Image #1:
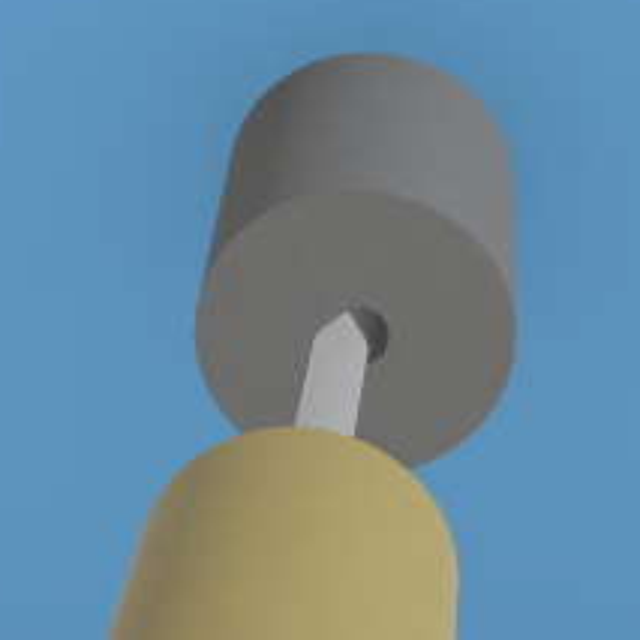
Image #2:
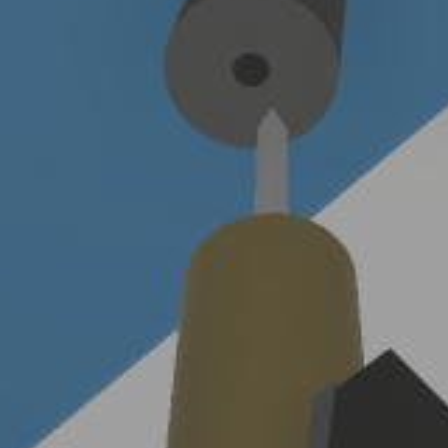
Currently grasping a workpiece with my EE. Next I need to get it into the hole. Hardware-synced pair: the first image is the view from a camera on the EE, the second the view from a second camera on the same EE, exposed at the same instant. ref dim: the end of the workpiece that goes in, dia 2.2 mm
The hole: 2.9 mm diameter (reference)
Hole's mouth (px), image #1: (355, 336)
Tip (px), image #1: (346, 316)
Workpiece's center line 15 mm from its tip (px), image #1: (314, 484)
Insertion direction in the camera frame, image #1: [0.00, -0.29, 0.96]
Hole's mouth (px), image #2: (251, 70)
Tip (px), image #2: (272, 110)
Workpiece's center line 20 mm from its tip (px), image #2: (270, 271)
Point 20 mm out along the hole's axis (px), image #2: (218, 200)
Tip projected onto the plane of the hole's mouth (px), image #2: (275, 92)
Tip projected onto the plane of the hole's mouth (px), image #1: (350, 279)

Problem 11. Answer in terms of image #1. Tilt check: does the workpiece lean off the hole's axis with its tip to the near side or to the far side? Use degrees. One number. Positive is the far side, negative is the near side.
6

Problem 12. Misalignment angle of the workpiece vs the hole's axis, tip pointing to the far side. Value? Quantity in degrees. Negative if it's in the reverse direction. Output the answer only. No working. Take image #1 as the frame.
6

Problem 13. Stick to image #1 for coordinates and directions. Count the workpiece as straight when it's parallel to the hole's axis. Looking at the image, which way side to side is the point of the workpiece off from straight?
Right

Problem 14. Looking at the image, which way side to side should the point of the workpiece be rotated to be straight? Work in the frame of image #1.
Left

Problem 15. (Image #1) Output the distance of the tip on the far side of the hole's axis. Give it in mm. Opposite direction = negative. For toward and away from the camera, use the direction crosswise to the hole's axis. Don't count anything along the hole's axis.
-3

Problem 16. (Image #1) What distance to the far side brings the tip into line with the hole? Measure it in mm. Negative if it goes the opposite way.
3

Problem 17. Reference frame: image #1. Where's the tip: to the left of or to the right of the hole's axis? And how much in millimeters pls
0 mm

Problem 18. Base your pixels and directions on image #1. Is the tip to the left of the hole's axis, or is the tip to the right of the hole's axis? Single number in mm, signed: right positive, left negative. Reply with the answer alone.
0

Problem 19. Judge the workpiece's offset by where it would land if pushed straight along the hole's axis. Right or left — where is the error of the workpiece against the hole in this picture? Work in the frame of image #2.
Right

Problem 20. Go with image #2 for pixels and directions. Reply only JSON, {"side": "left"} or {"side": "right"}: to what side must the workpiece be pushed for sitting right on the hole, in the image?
{"side": "left"}
